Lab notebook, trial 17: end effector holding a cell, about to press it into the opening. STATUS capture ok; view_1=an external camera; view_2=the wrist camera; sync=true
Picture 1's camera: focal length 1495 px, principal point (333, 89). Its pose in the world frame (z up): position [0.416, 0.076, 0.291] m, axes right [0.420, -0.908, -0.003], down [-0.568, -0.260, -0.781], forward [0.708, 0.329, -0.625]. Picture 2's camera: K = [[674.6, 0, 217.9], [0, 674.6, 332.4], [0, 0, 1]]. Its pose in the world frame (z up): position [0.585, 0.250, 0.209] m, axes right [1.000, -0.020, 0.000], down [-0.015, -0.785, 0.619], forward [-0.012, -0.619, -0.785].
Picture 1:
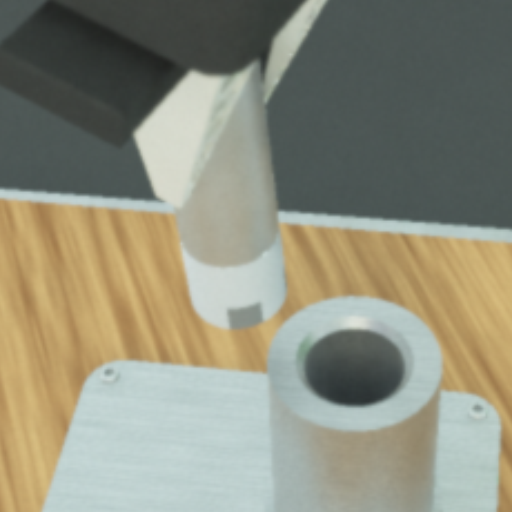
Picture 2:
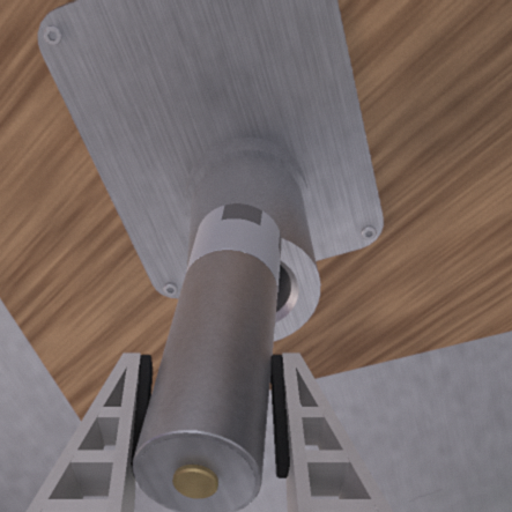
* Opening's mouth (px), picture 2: (252, 292)
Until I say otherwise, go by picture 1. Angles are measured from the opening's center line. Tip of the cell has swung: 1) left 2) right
2
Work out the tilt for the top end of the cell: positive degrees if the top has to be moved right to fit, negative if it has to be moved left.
+3.1°
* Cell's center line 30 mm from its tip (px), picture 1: (222, 186)
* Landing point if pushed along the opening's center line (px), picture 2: (237, 212)
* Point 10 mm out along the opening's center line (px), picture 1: (354, 325)
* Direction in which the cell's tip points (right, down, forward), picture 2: [0.12, -0.62, 0.78]
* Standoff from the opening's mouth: 12.9 mm
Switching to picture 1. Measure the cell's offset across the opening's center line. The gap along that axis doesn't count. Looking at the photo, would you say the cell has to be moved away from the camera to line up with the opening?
No
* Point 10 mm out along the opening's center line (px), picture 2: (254, 316)
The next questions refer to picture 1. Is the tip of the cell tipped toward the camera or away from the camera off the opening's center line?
Away
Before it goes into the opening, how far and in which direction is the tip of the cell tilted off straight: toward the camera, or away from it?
5.9° away from the camera
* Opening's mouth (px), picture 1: (354, 360)
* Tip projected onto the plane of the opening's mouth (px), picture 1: (242, 337)
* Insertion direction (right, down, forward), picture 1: [0.00, 0.78, 0.62]
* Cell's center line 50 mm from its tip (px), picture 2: (209, 403)
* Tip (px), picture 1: (239, 291)
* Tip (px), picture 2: (239, 241)
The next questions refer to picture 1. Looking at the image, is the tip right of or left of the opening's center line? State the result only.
Left
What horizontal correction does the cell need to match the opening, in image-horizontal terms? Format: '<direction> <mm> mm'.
right 21.7 mm
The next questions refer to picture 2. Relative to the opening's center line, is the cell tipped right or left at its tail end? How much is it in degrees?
Left, 6.6°
